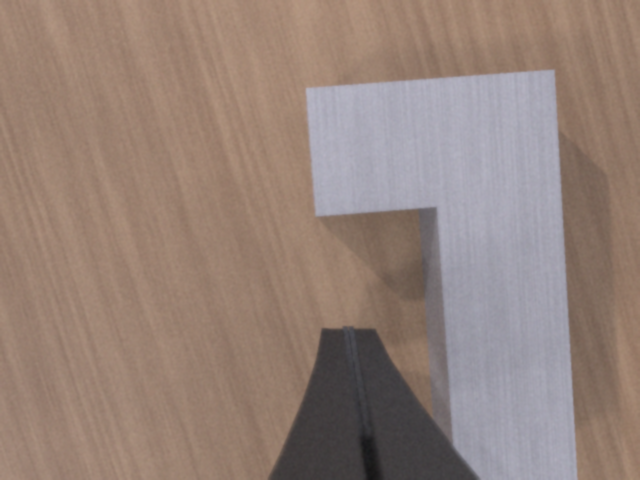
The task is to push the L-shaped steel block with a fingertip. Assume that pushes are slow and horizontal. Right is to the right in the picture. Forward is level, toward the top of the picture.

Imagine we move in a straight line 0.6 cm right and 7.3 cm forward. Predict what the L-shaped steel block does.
It slides, and turns clockwise by about 40° (seen from above).
